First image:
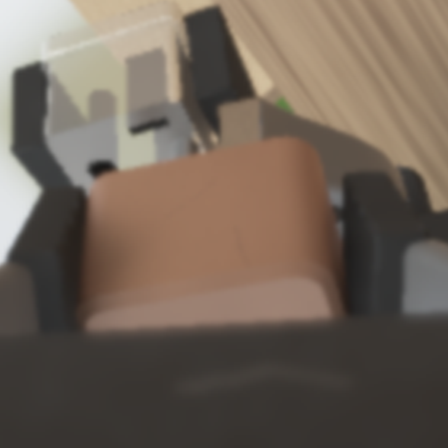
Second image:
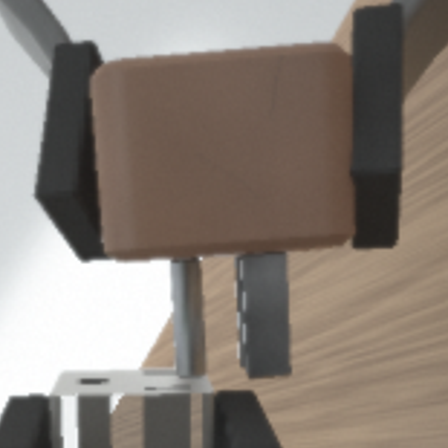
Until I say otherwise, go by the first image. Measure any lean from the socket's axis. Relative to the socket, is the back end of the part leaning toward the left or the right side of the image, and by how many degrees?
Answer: Toward the left side, 4 degrees

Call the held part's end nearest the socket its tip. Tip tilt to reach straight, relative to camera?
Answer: 2° toward the camera.

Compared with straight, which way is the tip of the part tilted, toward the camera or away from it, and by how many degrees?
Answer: Away from the camera, 2°

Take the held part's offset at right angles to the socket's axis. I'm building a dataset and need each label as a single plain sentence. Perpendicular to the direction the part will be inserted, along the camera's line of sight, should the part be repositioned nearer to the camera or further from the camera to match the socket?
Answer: It should be repositioned further from the camera.

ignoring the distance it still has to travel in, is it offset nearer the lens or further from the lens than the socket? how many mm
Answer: nearer the lens, 4.4 mm

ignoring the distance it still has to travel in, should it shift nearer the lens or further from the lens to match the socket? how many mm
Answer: further from the lens, 4.4 mm

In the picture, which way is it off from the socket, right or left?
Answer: right

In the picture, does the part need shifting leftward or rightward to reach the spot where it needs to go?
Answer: It needs shifting leftward.

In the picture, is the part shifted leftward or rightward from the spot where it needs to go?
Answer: It's shifted rightward.
